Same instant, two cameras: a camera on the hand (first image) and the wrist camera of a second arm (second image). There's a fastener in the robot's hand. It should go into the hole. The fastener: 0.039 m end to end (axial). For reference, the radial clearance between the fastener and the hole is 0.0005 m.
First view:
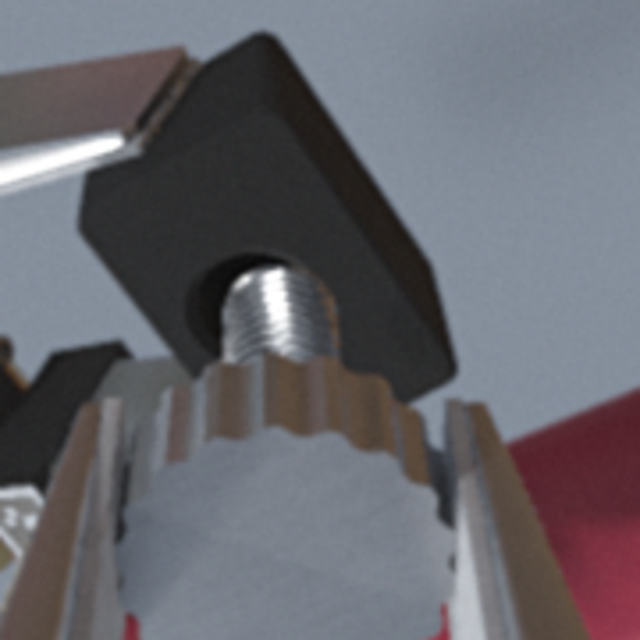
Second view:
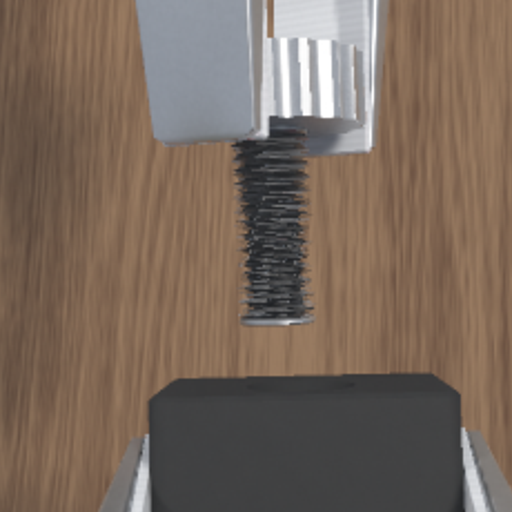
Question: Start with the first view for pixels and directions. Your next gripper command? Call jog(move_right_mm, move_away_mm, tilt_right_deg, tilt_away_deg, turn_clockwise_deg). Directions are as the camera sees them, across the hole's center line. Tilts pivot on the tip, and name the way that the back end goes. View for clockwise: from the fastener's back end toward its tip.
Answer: jog(-2.8, 5.1, 2, 0, 0)

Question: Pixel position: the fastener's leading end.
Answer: (280, 311)

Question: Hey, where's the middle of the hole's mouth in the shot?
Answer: (254, 308)

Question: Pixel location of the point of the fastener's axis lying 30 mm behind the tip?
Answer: (283, 496)

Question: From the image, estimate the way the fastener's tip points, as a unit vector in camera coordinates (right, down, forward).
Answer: [0.04, -0.41, 0.91]

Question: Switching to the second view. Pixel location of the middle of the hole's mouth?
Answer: (300, 385)

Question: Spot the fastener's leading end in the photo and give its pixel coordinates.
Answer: (277, 323)

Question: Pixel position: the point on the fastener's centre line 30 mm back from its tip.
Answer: (268, 122)

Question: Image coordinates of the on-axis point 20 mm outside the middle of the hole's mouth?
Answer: (296, 246)

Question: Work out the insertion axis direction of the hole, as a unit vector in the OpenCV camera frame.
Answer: [0.03, 1.00, -0.04]

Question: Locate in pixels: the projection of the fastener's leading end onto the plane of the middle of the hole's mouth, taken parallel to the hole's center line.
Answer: (279, 382)

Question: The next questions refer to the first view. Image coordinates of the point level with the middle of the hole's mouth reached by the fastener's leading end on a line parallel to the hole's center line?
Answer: (277, 268)
